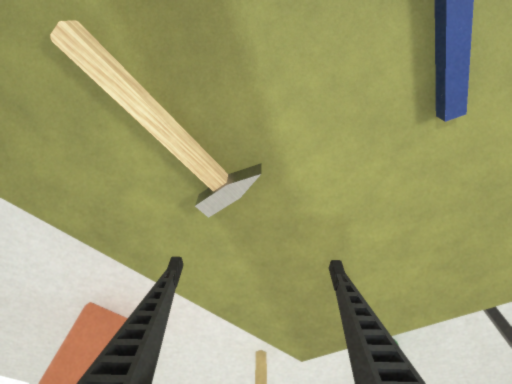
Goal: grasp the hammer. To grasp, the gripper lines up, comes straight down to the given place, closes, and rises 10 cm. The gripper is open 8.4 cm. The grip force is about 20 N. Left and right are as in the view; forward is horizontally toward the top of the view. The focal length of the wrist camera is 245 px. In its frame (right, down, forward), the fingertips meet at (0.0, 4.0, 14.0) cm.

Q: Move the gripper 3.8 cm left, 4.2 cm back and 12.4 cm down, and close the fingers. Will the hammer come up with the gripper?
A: No

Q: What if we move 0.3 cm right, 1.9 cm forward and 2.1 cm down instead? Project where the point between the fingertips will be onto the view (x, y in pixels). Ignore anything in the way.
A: (261, 213)

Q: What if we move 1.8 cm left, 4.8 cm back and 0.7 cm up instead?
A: (228, 315)
